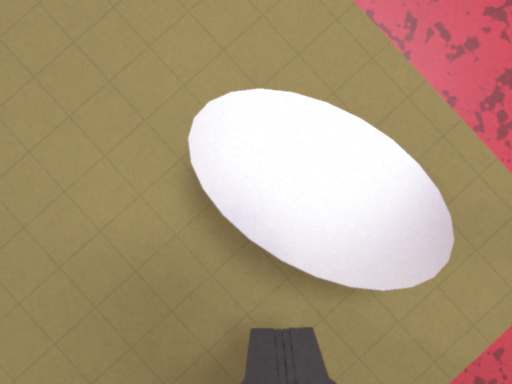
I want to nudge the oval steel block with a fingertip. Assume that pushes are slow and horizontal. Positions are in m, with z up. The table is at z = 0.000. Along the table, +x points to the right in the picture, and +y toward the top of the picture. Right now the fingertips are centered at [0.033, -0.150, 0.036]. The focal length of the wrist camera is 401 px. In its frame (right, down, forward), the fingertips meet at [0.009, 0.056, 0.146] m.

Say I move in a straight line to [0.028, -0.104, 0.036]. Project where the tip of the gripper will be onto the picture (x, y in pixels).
[269, 217]

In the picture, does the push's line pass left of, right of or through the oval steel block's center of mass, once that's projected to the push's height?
Left of it

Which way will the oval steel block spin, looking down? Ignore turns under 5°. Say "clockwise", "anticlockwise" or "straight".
clockwise

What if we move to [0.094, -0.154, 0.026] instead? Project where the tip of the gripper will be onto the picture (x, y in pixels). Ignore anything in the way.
[434, 344]

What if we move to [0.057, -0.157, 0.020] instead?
[337, 347]

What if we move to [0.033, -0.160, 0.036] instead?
[281, 371]

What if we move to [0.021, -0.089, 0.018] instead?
[250, 179]

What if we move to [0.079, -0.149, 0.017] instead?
[389, 324]
